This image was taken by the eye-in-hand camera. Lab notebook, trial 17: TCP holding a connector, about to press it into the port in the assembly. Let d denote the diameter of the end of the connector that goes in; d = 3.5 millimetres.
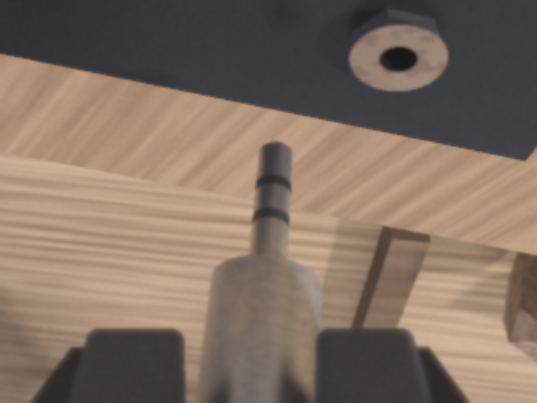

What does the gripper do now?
Move the connector 13 mm right and 6 mm closer to the camera. Then push it straight in.
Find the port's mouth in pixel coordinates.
(398, 59)
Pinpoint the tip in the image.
(276, 148)
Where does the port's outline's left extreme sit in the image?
(378, 59)
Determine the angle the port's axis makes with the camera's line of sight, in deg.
48
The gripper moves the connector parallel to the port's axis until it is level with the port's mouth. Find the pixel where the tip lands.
(279, 94)
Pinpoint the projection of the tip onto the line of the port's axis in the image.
(404, 113)
